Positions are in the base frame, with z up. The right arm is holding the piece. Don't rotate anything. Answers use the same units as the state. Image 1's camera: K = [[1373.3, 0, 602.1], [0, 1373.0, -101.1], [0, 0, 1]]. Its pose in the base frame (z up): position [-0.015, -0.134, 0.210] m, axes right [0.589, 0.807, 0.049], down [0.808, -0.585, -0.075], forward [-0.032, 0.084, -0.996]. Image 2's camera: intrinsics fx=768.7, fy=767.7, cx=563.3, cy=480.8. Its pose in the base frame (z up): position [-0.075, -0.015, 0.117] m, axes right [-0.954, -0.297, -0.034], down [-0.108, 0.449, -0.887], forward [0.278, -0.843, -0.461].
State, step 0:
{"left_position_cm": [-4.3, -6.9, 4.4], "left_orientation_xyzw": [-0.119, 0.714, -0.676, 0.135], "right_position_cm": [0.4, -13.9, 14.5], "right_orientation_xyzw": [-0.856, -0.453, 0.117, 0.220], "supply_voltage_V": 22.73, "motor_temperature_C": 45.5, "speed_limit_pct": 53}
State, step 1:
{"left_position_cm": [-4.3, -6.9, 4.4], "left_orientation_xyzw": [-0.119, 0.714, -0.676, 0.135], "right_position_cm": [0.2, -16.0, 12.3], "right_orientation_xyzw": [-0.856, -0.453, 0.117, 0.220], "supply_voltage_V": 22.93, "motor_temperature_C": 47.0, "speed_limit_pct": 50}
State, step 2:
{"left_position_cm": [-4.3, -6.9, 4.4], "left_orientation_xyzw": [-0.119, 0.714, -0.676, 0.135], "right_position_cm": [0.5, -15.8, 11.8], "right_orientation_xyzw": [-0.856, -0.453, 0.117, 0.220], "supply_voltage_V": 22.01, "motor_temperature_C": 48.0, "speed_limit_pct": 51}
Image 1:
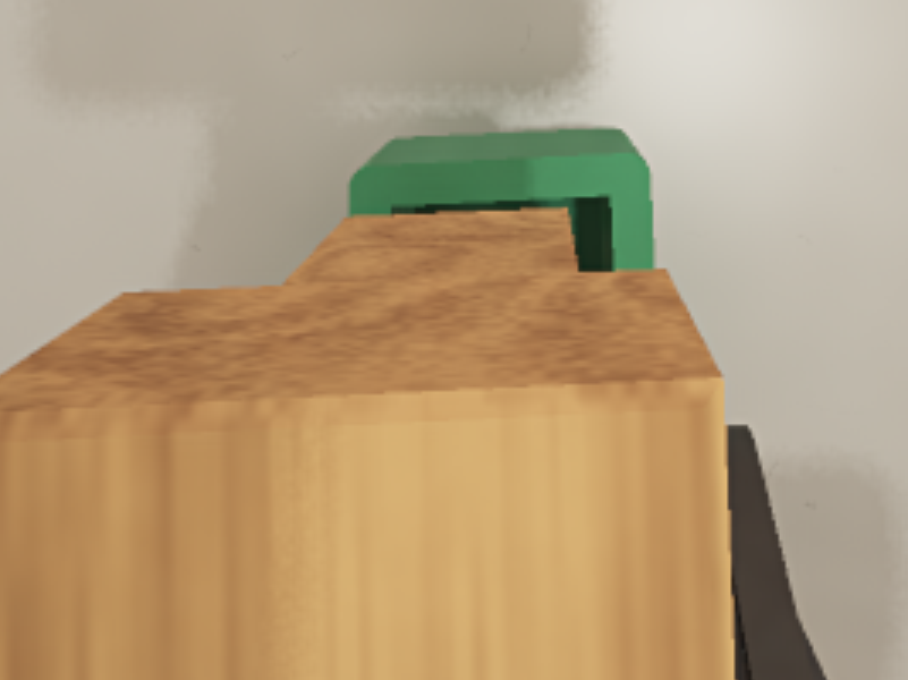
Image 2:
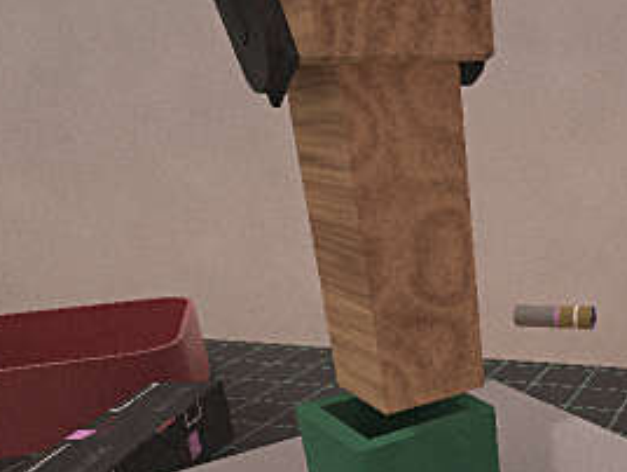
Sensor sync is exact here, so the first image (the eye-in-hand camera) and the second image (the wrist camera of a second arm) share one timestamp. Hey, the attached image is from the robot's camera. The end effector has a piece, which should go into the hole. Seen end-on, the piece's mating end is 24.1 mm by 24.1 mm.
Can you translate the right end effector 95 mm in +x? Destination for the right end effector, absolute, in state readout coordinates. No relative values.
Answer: [10.0, -15.8, 11.8]

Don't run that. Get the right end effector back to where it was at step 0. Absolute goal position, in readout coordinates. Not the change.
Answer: [0.4, -13.9, 14.5]

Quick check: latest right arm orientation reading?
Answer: [-0.856, -0.453, 0.117, 0.220]
